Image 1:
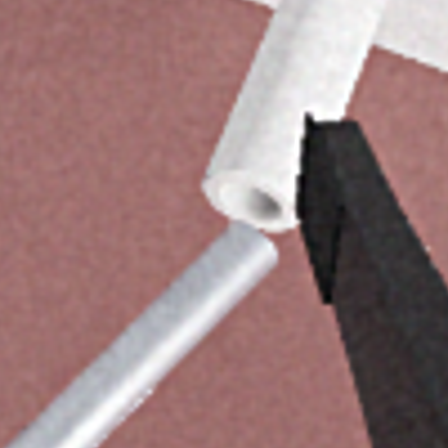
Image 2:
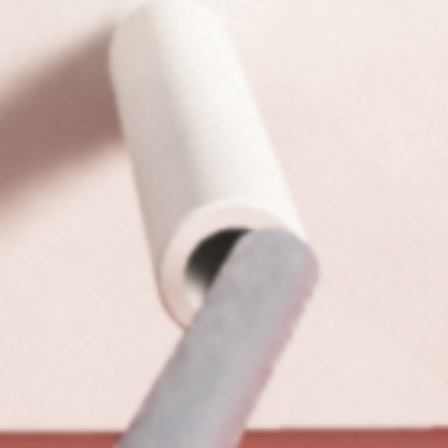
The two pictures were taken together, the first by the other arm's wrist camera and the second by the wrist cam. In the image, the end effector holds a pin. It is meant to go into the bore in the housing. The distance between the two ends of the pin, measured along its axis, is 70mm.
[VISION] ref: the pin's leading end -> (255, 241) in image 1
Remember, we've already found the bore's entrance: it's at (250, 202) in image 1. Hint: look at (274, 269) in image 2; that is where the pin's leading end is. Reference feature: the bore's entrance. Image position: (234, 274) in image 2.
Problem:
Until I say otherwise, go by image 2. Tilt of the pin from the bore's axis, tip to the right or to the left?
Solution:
right
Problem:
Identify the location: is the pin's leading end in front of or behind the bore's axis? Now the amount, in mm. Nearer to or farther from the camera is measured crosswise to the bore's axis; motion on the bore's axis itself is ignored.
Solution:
in front, 2.2 mm
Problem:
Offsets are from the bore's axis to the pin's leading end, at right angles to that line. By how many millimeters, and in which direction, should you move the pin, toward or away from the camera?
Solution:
2.2 mm away from the camera
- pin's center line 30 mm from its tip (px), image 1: (84, 412)
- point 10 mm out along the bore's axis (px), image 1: (223, 269)
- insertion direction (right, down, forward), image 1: [0.41, -0.80, 0.44]
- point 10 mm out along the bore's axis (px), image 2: (249, 324)
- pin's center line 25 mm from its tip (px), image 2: (188, 424)
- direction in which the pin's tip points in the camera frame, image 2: [0.33, -0.53, 0.78]
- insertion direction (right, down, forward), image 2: [-0.03, -0.49, 0.87]
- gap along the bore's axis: 6.4 mm
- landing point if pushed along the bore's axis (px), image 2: (264, 239)
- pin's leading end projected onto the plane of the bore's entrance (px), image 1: (272, 198)
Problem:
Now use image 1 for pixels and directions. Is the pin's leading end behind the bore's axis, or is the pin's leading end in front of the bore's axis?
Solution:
in front
